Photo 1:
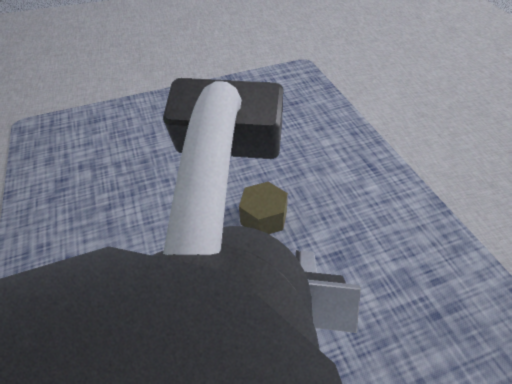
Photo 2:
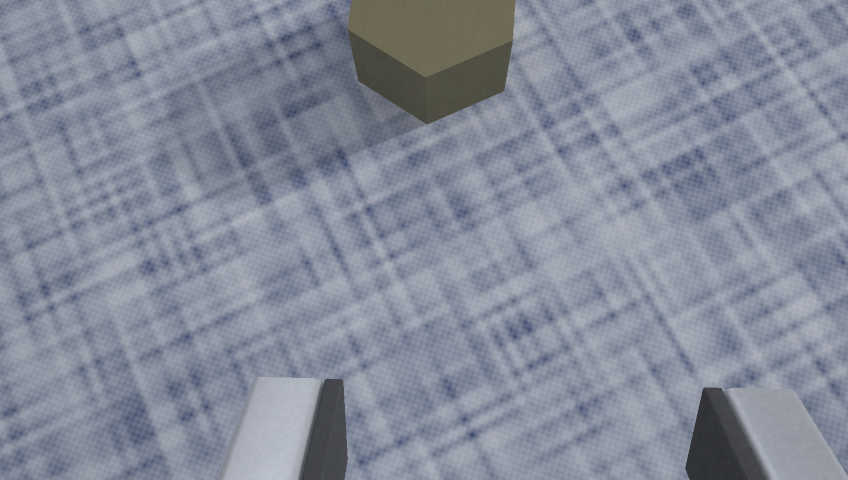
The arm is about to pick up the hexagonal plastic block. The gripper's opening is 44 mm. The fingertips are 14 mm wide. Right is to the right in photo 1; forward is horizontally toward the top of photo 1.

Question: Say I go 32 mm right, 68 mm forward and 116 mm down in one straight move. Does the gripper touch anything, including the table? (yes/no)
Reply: yes
